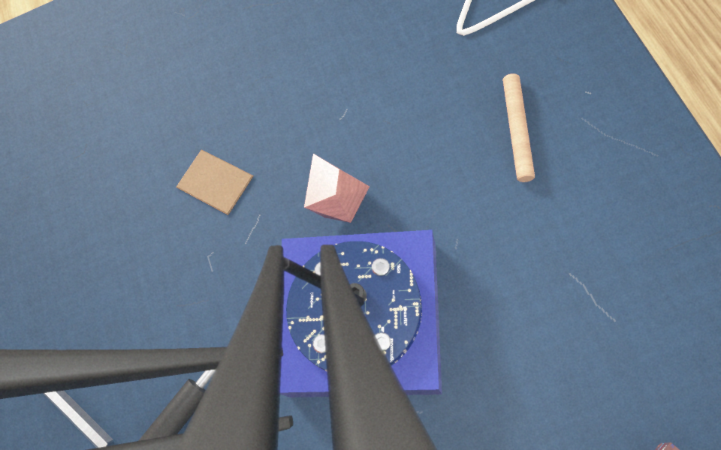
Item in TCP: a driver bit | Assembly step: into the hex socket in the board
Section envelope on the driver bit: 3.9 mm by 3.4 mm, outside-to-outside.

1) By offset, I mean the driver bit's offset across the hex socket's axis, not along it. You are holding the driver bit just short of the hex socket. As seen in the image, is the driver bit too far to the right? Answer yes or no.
Yes
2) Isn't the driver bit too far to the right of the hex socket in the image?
Yes
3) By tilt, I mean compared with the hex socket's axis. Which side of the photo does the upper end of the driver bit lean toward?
The left.
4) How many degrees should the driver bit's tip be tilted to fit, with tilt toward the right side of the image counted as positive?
-16°
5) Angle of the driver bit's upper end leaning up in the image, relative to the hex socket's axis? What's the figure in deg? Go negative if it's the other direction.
1
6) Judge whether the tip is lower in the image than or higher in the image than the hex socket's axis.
lower
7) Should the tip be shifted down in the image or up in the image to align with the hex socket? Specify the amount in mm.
up, 10 mm
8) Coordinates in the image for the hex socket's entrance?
(354, 292)
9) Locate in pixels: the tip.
(359, 302)
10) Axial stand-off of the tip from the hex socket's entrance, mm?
25 mm
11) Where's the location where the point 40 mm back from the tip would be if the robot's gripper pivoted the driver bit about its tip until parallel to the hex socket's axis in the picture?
(333, 268)
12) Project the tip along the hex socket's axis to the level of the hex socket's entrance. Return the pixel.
(372, 317)
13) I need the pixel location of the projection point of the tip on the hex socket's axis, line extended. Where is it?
(340, 274)
